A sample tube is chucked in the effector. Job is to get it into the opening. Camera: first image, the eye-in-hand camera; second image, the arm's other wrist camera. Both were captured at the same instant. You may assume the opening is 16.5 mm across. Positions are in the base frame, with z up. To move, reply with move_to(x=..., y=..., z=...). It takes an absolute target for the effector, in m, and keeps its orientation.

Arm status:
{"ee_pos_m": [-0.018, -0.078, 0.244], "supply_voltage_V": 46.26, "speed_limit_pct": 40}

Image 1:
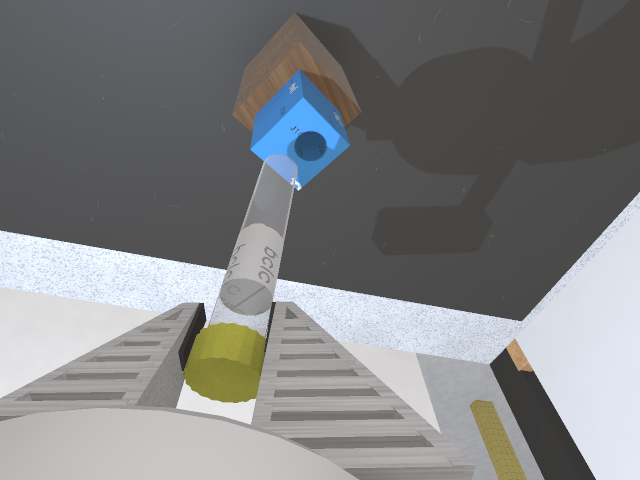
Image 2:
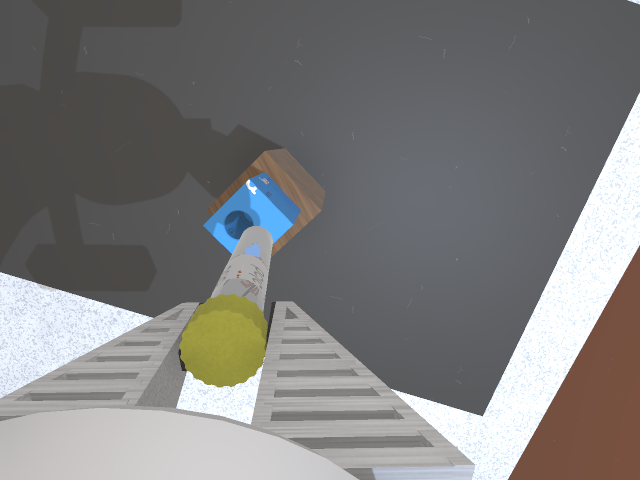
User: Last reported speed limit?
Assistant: 40%
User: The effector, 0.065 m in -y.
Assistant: move_to(x=-0.018, y=-0.143, z=0.244)
